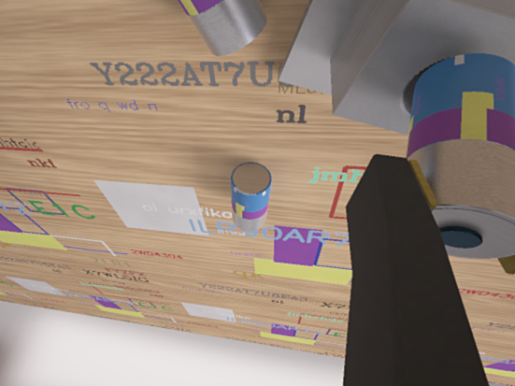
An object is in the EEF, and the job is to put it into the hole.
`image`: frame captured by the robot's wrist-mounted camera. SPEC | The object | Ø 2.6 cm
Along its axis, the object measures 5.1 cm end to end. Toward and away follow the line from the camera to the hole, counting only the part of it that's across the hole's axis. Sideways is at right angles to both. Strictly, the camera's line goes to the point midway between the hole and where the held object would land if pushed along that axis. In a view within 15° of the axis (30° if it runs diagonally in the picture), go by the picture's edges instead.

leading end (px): (463, 88)
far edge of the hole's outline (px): (460, 118)
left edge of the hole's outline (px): (405, 109)
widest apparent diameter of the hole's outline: 103 px
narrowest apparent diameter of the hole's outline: 59 px
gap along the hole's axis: 4 mm
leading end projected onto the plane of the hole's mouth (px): (460, 80)
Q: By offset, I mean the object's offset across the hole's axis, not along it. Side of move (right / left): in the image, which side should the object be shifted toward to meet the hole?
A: Left
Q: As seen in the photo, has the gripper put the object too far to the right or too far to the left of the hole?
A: It has put it too far to the right.
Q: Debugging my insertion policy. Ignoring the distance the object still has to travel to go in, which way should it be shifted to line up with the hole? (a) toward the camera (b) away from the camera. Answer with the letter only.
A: b
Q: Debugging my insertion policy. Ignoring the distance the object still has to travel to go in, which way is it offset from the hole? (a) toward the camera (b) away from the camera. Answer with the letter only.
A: a
